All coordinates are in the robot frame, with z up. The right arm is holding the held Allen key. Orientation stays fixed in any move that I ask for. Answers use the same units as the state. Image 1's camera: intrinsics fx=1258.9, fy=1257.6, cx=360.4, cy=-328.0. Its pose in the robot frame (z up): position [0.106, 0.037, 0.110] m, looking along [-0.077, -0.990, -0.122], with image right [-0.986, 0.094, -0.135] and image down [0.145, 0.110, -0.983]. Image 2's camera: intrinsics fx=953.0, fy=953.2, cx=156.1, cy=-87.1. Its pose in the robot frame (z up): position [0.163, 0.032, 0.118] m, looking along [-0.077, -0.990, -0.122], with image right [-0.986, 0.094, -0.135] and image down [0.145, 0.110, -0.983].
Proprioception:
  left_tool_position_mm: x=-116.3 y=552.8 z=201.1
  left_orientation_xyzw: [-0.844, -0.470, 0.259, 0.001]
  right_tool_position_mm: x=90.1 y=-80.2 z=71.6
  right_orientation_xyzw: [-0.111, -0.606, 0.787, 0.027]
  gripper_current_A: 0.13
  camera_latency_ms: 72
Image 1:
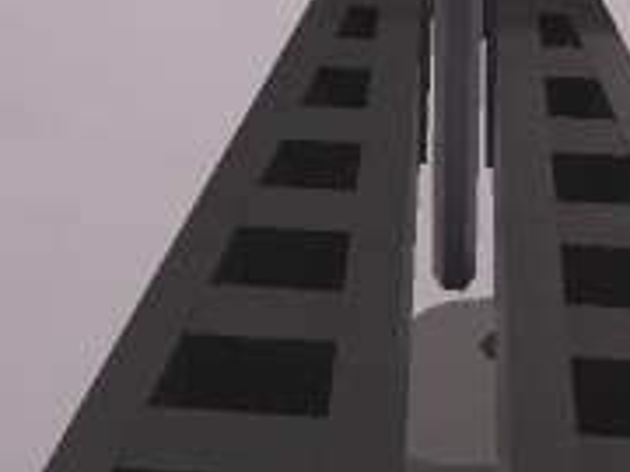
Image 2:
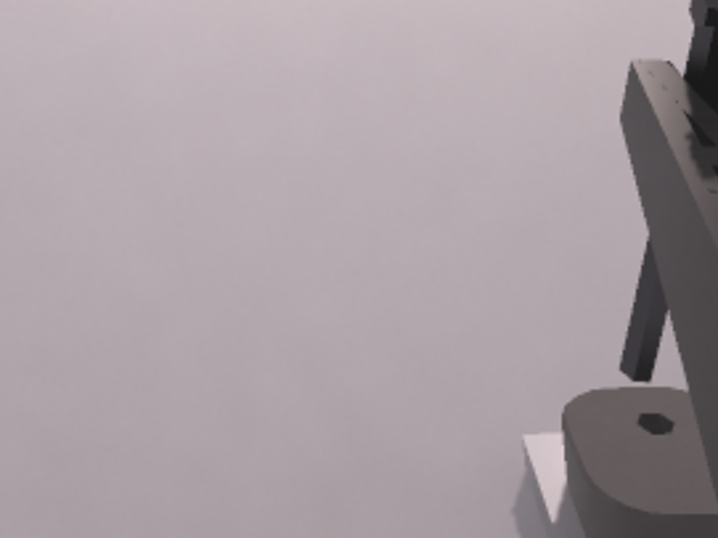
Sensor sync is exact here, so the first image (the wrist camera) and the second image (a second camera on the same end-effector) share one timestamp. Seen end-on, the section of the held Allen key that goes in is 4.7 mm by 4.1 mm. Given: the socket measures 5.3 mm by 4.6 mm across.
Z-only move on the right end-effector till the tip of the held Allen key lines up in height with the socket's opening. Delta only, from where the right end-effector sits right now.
x=0.0 y=0.0 z=-11.6
